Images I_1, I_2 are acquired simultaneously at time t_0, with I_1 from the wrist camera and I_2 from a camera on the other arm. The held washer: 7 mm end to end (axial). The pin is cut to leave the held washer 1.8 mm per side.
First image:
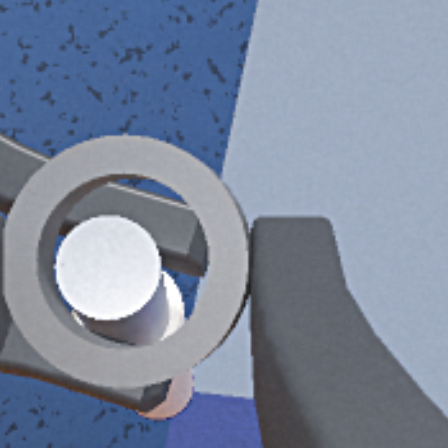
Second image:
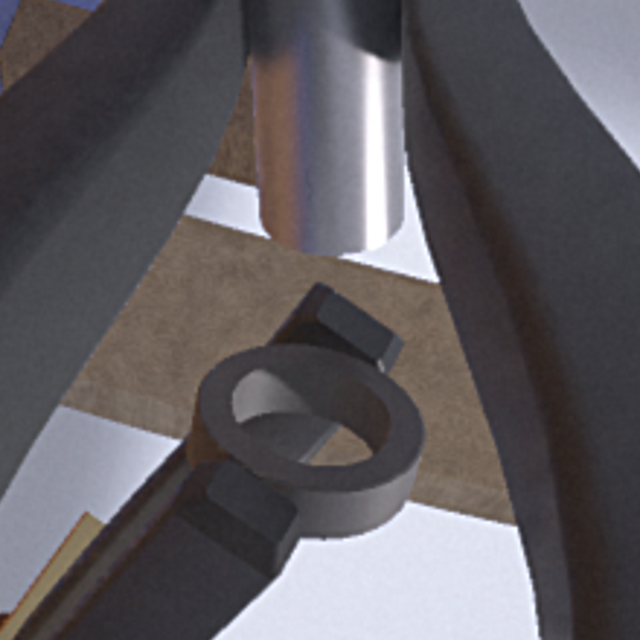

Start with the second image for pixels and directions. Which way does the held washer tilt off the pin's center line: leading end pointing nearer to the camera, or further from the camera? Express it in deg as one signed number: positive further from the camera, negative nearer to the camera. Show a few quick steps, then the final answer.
Leading end at (312, 412)
10 mm back along its center line: (295, 485)
If it were straight, that would be at (315, 483)
The difference has a component of 2.2 px nearer to the camera
At about 6.62 px/mm, that's 2.2 / 6.62 = 0.3 mm
Its tail end leans asin(0.3 / 10) = 2° that way, so its leading end points further from the camera
Answer: 2
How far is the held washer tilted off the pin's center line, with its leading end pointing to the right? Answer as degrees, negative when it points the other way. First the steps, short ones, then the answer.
Leading end at (312, 412)
10 mm back along its center line: (295, 485)
If it were straight, that would be at (315, 483)
The difference has a component of 20.4 px to the left
At about 9.76 px/mm, that's 20.4 / 9.76 = 2.1 mm
Its tail end leans asin(2.1 / 10) = 12° that way, so its leading end points to the right
Answer: 12
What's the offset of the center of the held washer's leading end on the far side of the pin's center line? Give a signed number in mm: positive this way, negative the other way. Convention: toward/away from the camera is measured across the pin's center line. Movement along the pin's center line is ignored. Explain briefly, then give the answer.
Leading end at (312, 412), pin at (332, 214)
Gap along the axis ≈ 28.1 mm
Pushed straight on, it lands at (302, 176)
Its miss has a component of 38.8 px further from the camera
Scale that way ≈ 6.21 px/mm
Offset = 38.8 / 6.21 = 6.2 mm
Answer: 6.2
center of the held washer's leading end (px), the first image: (134, 261)
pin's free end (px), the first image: (107, 267)
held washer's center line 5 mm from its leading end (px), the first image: (125, 261)
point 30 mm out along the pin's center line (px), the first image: (83, 209)
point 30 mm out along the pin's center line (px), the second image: (339, 468)
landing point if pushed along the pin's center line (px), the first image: (148, 306)
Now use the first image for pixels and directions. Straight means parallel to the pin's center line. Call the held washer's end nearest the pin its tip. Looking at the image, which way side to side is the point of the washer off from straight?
Right
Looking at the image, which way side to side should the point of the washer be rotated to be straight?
Left
